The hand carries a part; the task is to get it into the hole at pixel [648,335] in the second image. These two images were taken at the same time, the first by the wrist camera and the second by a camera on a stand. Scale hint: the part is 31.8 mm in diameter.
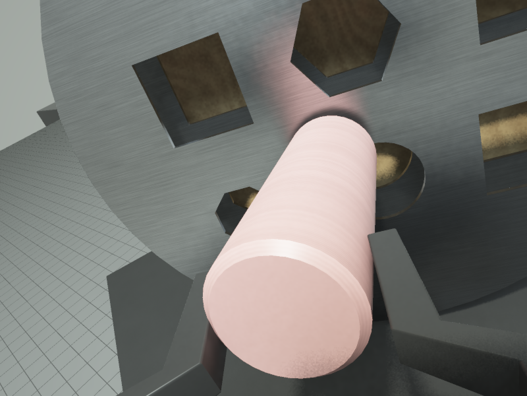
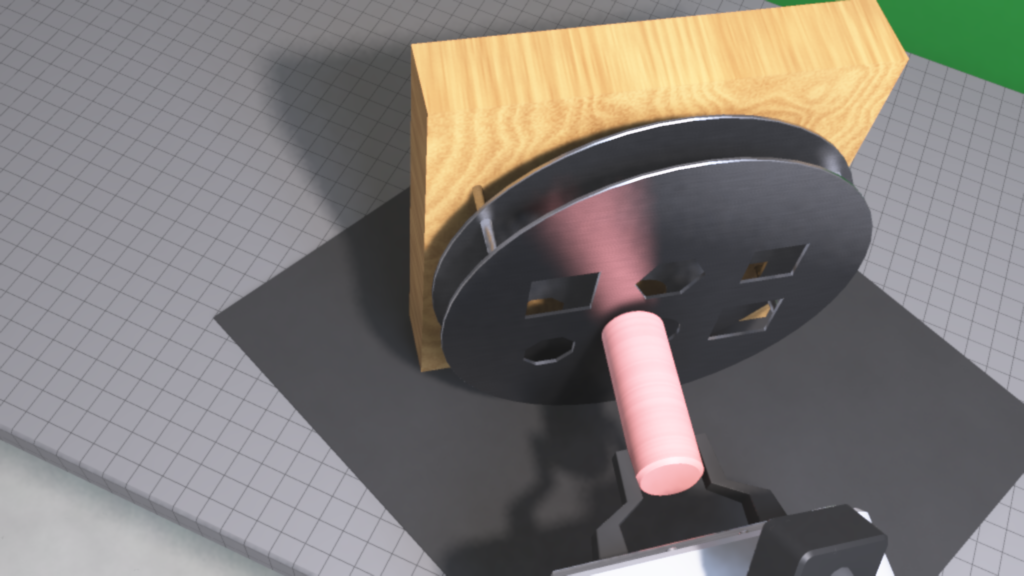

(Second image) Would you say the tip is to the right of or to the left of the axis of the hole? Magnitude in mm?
7.2 mm left
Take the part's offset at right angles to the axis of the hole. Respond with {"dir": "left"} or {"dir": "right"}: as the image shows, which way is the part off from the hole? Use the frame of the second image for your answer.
{"dir": "left"}
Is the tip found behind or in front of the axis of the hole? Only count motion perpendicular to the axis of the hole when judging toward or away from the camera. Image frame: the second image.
In front
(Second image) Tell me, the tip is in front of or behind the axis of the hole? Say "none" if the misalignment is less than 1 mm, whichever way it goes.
In front
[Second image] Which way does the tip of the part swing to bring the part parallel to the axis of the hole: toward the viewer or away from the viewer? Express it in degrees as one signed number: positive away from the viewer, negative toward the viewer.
-10
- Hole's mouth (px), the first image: (379, 183)
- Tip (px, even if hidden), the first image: (331, 157)
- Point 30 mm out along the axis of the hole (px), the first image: (392, 229)
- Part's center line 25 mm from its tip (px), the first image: (323, 183)
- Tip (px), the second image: (631, 328)
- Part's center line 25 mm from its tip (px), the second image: (641, 367)
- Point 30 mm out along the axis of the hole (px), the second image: (665, 385)
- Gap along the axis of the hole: 4.0 mm
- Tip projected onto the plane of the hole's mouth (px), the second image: (629, 321)
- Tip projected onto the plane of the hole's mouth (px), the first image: (331, 152)
